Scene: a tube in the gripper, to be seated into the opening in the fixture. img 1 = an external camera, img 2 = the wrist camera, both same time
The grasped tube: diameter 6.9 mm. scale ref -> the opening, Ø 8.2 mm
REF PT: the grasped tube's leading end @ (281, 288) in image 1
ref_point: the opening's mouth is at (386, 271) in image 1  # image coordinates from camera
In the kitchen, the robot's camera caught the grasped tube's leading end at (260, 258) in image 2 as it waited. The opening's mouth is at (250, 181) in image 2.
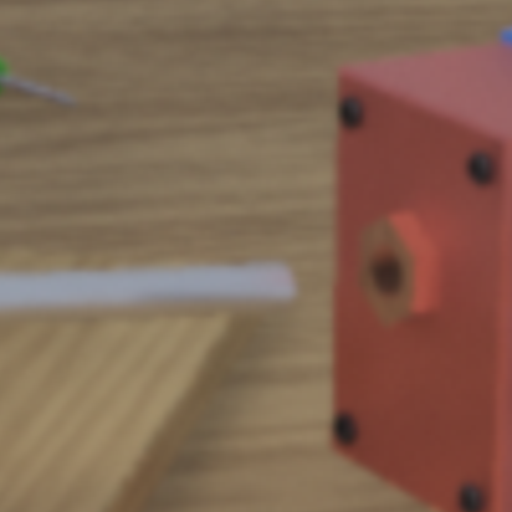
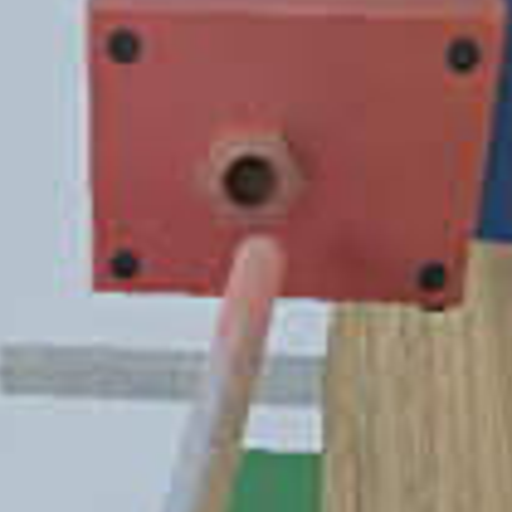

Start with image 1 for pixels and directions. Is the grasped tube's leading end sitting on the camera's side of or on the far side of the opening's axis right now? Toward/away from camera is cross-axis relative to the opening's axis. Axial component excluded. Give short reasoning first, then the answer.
Image 1: tip at (281, 288), opening at (386, 271)
Image 2: tip at (260, 258), opening at (250, 181)
Let g be the gap along the axis, d the offset away from image 1's camera, and s the offset downward in image 1
s ≈ -0.1 mm
In image 1 it looks 14.7 mm out along the axis: 0.86 g + 0.51 d = 14.7
In image 2 it looks 10.3 mm out along the axis: 0.36 g + 0.87 d - 0.33 s = 10.3
Solving: g = 13.4 mm, d = 6.3 mm
=> Far side
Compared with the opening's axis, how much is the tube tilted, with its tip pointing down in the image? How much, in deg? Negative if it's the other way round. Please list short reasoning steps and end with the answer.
Tip at (281, 288)
30 mm back along its center line: (87, 296)
If it were straight, that would be at (91, 320)
The difference has a component of 23.9 px up in the image
At about 7.3 px/mm, that's 23.9 / 7.3 = 3.3 mm
Its back end leans asin(3.3 / 30) = 6° that way, so its tip points down in the image
=> 6
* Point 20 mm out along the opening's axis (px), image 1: (261, 292)
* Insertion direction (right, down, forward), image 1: [0.92, -0.15, 0.37]
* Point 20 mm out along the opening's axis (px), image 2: (246, 237)
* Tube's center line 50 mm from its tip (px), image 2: (209, 455)
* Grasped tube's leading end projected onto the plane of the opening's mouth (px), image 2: (262, 220)
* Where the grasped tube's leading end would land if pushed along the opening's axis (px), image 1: (363, 274)
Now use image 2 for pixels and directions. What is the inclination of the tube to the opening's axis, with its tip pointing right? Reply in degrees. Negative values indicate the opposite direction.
6
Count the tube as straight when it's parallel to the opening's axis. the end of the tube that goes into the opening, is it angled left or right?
right
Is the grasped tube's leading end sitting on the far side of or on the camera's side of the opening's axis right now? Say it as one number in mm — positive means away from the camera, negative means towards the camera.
5.9
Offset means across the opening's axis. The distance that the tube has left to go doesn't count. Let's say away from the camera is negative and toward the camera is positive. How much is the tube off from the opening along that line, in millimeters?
-5.9 mm
